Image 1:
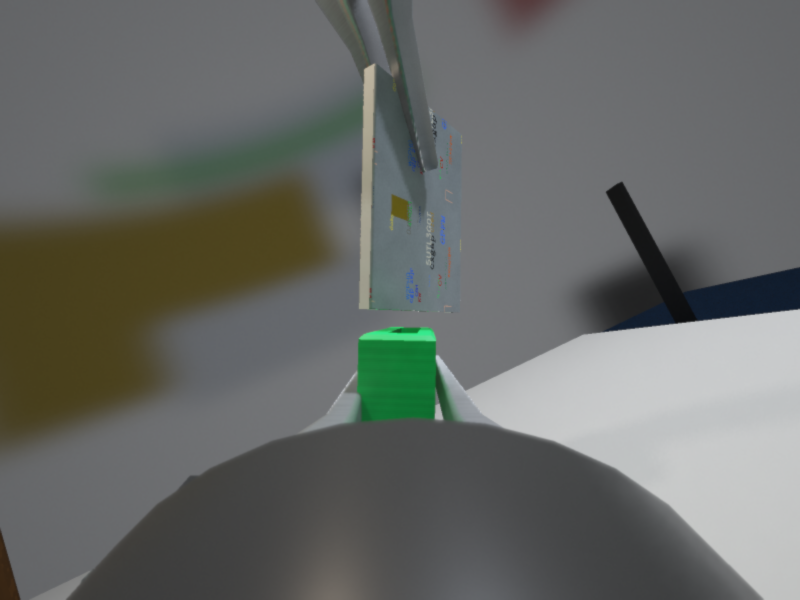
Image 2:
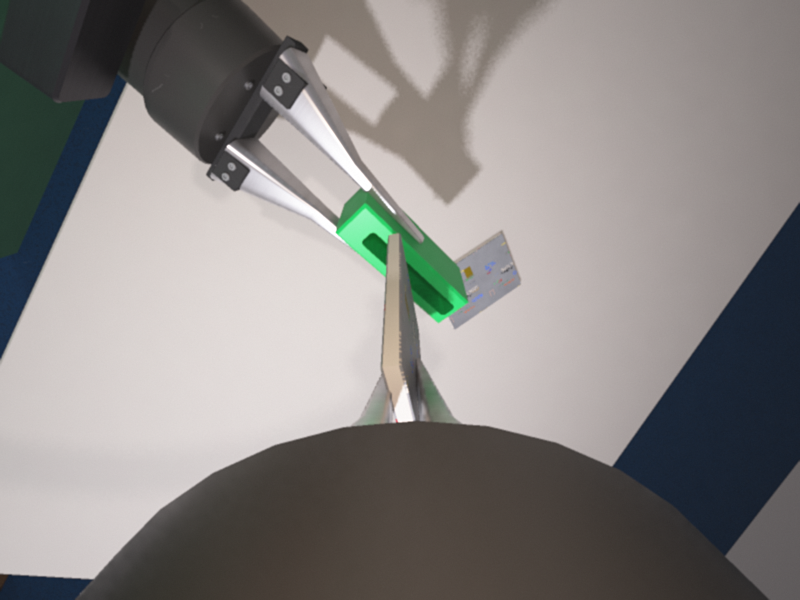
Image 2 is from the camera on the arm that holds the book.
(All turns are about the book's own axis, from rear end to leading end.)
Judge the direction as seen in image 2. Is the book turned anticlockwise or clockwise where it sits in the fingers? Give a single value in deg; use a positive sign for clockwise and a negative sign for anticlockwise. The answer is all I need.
-9.4

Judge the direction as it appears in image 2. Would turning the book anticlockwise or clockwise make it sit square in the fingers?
Clockwise

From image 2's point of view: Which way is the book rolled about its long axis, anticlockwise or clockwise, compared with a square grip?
Anticlockwise

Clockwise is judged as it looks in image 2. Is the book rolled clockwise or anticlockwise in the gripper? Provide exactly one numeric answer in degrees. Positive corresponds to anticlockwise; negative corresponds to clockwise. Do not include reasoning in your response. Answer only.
9.4
